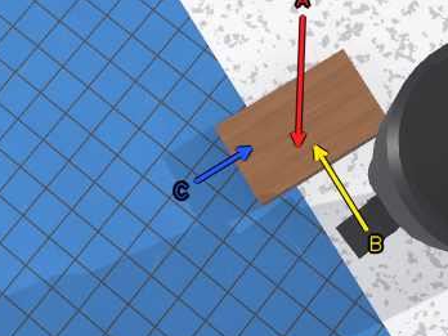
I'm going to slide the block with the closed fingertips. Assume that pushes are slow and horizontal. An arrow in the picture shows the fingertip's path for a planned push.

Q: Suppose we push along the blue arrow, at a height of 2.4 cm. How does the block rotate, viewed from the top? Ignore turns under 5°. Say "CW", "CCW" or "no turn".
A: no turn
